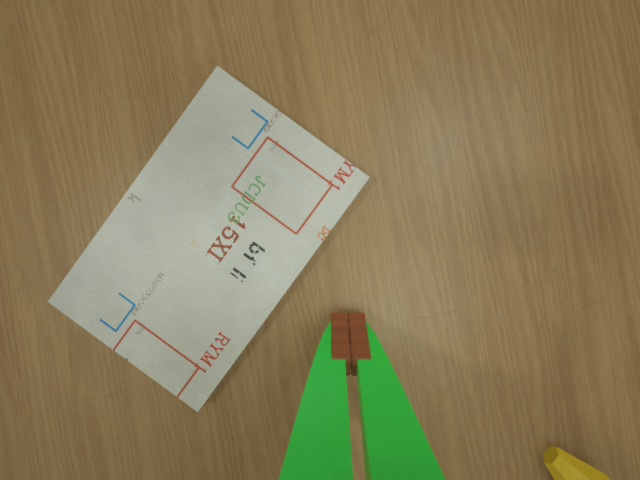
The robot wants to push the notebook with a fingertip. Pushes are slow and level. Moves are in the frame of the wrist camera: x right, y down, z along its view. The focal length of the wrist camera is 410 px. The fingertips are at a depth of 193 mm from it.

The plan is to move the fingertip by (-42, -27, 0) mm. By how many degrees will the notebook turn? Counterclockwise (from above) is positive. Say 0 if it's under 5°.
0

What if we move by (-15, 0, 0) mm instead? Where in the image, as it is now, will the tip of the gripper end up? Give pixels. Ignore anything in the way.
(315, 320)
